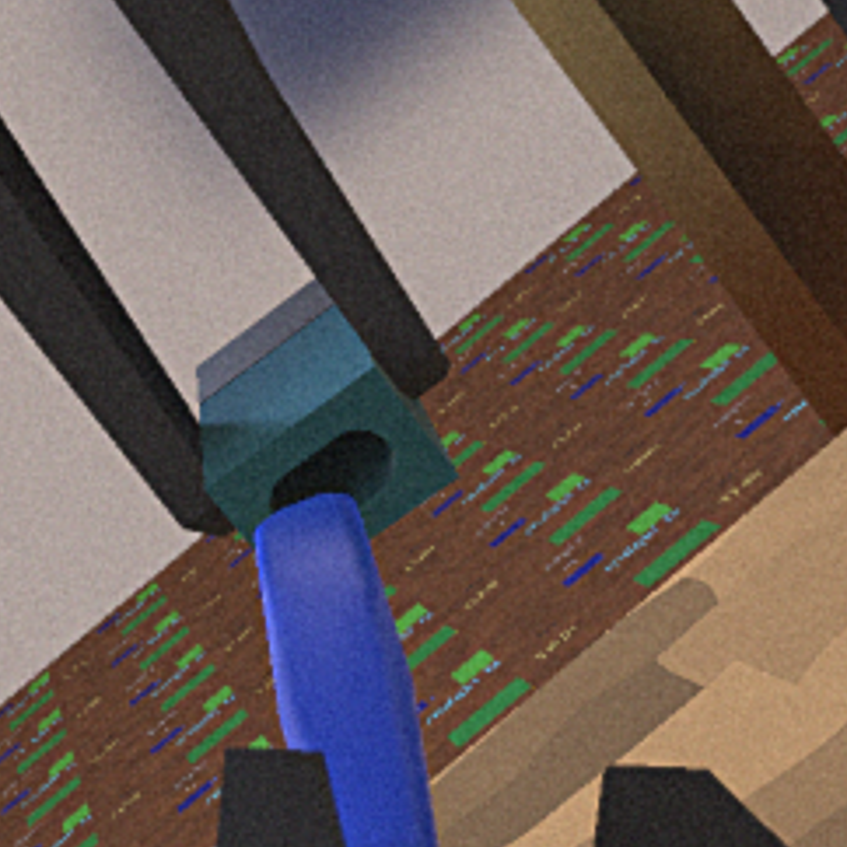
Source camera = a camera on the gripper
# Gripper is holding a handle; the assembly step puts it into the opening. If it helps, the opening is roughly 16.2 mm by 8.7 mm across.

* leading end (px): [303, 512]
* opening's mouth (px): [332, 483]
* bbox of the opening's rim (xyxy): [269, 430, 394, 535]
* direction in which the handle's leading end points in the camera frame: [0.01, -0.30, 0.95]
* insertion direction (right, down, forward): [0.01, -0.30, 0.95]
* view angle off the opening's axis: 19.4°
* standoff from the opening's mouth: 0.90 cm
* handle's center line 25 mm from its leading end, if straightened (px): [322, 596]
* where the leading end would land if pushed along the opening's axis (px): [297, 487]

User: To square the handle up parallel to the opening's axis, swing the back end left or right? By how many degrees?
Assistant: 0.0°

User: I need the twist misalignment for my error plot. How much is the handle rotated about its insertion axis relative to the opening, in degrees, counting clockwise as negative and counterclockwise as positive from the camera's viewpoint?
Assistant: -15.2°

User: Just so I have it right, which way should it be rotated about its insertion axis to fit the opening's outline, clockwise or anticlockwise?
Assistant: Anticlockwise

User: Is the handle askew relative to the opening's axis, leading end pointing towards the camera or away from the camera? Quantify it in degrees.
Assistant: 0.0°
